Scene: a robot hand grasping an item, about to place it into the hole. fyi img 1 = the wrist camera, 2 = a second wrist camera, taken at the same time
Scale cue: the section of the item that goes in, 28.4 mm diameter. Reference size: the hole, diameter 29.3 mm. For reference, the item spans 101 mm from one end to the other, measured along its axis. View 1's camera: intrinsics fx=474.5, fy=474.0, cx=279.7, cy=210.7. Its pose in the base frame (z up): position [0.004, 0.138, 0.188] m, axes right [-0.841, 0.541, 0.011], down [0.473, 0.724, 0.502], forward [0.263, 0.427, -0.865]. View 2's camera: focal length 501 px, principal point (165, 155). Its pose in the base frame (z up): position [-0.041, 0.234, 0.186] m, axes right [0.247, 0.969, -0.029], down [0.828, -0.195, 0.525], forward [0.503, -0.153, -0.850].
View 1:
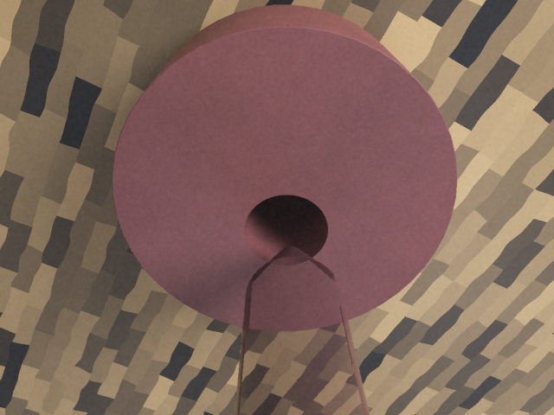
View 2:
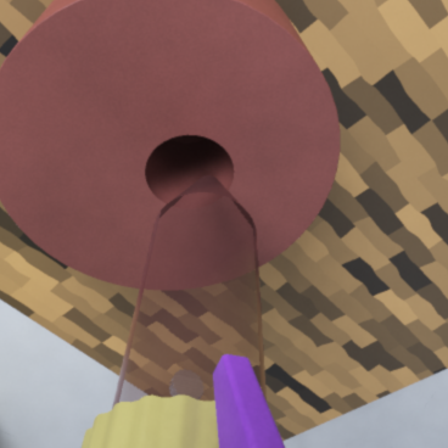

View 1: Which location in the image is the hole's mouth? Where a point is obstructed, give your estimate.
(286, 231)
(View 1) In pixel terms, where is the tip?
(290, 255)
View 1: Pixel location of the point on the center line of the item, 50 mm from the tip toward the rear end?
(297, 355)
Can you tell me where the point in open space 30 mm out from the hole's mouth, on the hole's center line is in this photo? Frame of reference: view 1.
(288, 286)
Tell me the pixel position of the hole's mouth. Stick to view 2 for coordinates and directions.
(189, 173)
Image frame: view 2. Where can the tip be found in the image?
(208, 184)
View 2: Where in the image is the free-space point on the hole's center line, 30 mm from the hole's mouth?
(190, 233)
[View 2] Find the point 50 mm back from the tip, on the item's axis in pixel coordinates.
(198, 301)
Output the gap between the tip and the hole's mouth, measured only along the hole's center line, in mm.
5.5 mm
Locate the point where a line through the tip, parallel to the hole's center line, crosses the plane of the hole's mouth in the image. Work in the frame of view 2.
(208, 175)
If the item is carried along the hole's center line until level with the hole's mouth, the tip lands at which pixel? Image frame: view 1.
(290, 246)
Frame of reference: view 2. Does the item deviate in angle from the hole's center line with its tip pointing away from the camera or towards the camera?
away
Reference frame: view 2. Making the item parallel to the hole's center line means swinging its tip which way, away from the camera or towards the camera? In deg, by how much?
towards, 2 degrees
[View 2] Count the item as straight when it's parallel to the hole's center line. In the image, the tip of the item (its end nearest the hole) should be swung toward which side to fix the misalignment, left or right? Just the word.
left
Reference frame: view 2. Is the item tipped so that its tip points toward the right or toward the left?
Its tip points toward the right.
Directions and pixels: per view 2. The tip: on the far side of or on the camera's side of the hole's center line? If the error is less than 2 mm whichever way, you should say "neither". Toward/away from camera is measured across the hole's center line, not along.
neither
